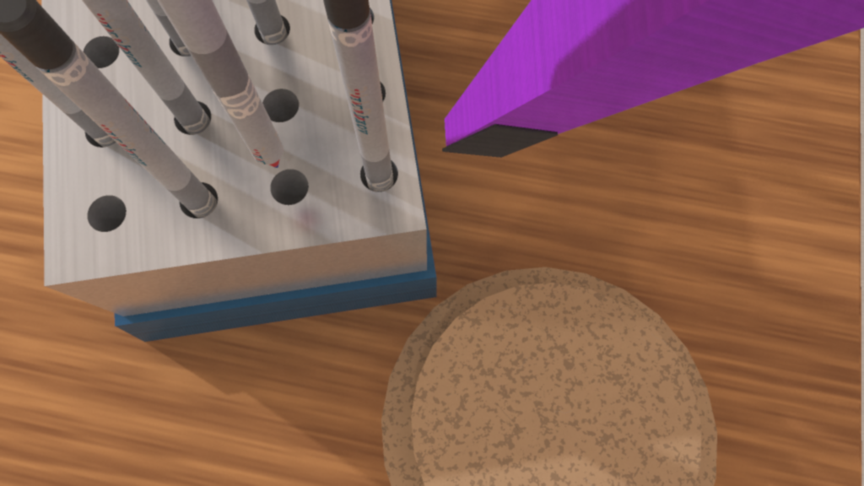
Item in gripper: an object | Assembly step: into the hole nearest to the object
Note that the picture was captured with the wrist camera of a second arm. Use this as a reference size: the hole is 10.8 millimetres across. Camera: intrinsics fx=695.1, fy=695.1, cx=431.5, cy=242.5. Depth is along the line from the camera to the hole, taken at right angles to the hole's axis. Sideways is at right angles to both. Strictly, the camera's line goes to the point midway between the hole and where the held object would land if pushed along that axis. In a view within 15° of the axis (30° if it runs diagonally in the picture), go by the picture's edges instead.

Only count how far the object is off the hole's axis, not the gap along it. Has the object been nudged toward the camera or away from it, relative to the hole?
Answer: Toward it

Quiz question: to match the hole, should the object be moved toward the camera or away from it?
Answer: Away from it

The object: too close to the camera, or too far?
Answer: Too close
